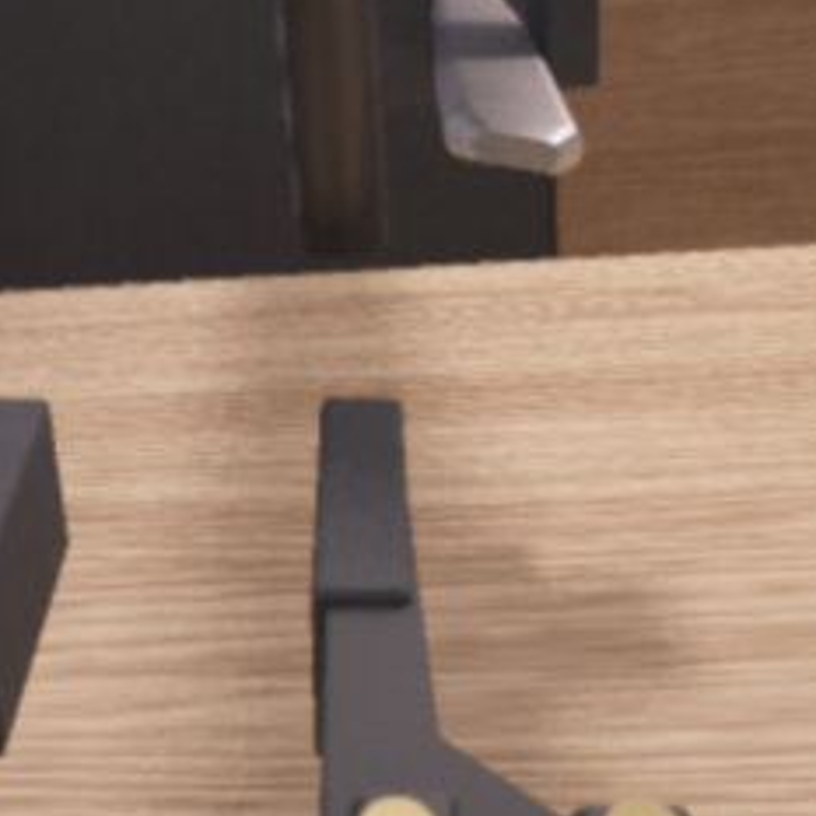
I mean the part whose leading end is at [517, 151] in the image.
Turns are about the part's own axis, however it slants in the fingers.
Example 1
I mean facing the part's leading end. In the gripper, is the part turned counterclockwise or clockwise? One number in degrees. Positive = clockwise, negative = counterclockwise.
14

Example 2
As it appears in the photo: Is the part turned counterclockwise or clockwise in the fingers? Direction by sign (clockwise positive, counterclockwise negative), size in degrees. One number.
14

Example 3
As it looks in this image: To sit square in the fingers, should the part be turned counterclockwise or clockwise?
counterclockwise
